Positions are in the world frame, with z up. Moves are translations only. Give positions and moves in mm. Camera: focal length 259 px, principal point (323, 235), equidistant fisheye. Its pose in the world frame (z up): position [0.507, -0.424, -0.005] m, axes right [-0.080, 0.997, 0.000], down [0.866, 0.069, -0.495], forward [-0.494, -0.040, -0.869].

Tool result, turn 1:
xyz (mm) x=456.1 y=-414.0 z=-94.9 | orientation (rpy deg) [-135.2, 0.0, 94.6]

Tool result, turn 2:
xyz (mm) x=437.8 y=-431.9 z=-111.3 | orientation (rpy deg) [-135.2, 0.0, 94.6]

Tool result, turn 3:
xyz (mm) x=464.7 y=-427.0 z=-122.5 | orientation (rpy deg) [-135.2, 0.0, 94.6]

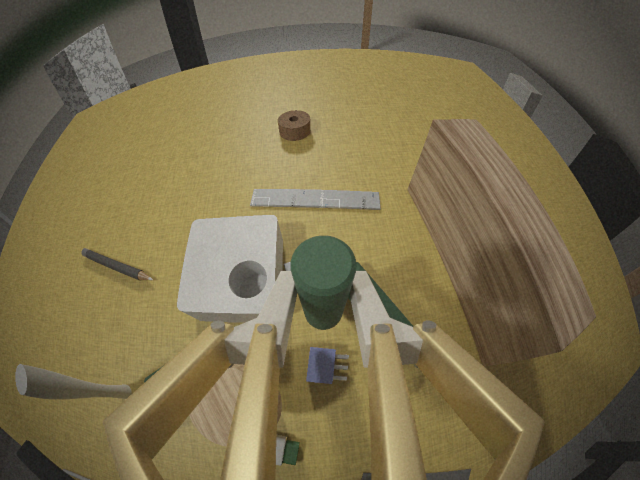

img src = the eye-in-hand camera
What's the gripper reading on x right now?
464.7 mm

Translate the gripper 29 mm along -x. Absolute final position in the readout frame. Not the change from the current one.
x=435.7 y=-427.0 z=-122.5

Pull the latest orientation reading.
[-135.2, 0.0, 94.6]

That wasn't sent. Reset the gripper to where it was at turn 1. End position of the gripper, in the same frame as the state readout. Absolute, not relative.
x=456.1 y=-414.0 z=-94.9
